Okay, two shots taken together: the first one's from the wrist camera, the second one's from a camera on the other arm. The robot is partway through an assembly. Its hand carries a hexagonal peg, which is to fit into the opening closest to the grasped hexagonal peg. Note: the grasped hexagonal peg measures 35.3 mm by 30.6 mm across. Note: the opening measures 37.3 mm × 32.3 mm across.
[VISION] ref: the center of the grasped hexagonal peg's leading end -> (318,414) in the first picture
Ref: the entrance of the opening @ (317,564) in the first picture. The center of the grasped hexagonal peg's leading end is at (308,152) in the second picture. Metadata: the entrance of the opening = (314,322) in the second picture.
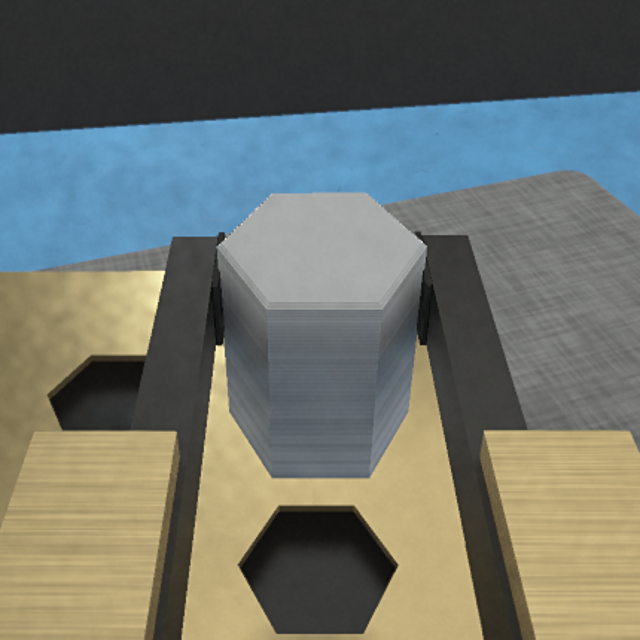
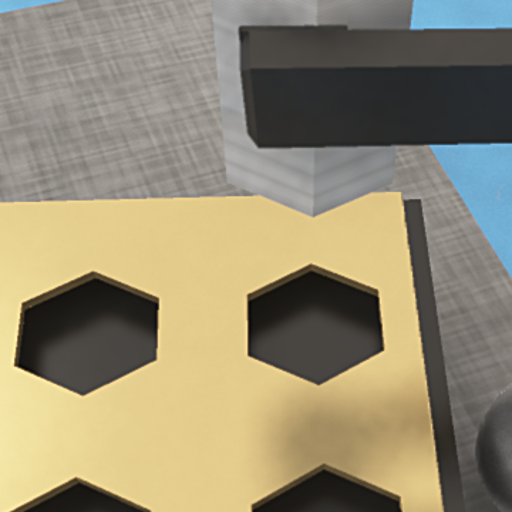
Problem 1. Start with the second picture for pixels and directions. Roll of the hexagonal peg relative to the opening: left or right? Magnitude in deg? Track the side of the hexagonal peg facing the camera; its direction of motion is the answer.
0 degrees

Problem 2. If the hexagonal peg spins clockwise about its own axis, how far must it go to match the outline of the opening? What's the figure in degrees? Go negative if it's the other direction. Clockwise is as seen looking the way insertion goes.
0

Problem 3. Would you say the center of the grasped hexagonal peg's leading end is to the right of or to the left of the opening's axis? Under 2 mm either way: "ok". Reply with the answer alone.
ok

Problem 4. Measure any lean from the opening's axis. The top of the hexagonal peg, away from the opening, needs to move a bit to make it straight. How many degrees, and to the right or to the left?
3° to the left
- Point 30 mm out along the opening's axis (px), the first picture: (318,479)
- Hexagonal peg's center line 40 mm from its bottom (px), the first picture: (321,258)
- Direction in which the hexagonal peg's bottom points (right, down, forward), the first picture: [0.01, 0.82, 0.57]
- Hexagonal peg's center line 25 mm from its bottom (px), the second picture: (309,30)
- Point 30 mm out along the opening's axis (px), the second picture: (310,229)
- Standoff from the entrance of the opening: 50.1 mm
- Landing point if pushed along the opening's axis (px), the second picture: (316,322)
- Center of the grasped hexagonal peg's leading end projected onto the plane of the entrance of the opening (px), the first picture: (316,565)

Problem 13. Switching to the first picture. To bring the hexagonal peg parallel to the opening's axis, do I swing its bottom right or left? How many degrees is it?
0 degrees
